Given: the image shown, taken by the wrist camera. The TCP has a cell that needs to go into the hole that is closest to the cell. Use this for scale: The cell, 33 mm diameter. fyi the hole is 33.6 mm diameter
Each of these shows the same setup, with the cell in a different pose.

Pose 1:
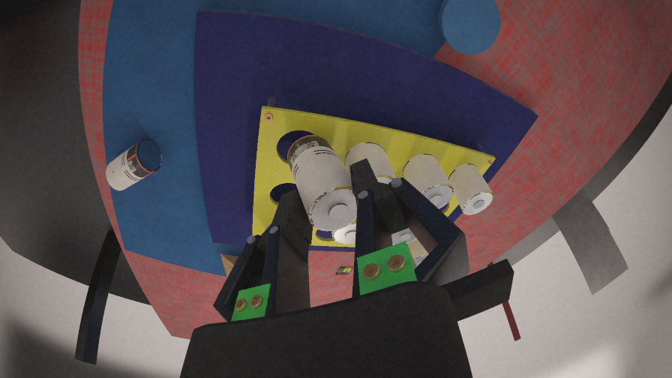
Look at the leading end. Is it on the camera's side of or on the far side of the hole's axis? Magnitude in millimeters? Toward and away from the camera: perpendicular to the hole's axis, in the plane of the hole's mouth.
Far side, 2.6 mm
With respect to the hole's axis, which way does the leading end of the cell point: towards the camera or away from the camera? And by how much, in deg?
Away, 8 degrees
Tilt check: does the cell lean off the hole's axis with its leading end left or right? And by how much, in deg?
Left, 12 degrees
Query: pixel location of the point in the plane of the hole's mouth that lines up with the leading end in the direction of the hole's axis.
[309, 151]
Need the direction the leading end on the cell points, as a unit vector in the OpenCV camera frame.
[-0.33, -0.61, 0.72]

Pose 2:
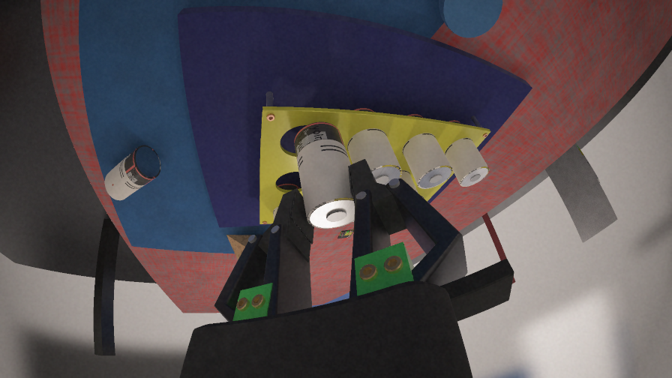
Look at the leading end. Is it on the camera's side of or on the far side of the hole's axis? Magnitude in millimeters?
Camera's side, 6.4 mm
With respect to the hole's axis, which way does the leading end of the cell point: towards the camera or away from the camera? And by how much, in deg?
Away, 3 degrees
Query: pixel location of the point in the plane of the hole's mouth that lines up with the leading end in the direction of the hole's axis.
[316, 133]
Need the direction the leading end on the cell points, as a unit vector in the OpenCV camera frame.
[-0.21, -0.81, 0.55]

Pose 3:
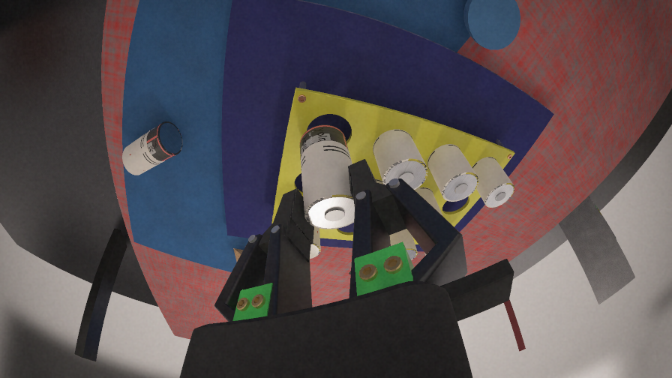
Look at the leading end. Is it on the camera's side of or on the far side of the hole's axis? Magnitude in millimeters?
Far side, 2.1 mm
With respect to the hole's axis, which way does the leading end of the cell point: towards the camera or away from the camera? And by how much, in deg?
Towards, 5 degrees
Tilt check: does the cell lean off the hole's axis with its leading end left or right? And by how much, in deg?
Left, 3 degrees
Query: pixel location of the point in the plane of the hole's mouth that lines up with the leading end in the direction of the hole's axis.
[322, 136]
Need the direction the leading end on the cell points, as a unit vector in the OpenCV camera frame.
[-0.14, -0.77, 0.63]

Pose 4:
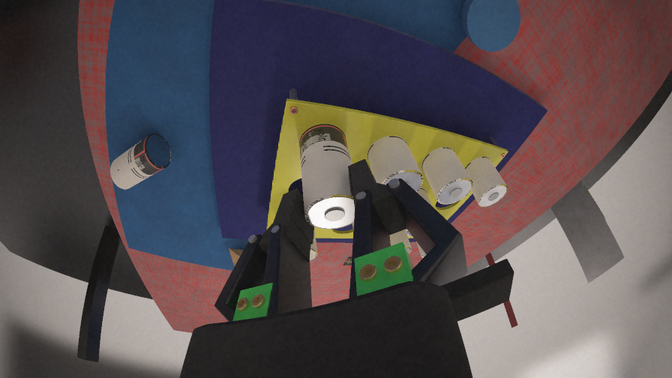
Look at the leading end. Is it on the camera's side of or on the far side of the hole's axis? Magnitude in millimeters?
0.0 mm
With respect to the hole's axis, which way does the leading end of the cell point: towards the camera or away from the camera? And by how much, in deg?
0 degrees
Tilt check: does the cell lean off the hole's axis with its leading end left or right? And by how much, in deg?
0 degrees
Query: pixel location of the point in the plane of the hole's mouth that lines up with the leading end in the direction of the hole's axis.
[322, 143]
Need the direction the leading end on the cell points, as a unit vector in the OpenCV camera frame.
[-0.14, -0.77, 0.63]

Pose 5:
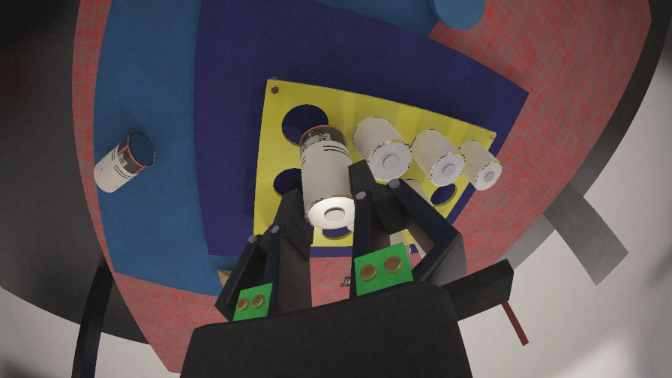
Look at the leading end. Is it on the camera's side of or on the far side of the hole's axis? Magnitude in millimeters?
Far side, 14.1 mm
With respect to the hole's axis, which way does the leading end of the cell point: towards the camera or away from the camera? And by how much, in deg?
Towards, 9 degrees
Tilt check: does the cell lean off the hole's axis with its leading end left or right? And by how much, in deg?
Right, 6 degrees
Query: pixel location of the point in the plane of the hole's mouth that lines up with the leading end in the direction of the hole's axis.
[321, 139]
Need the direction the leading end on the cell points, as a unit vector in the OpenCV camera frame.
[-0.14, -0.77, 0.63]
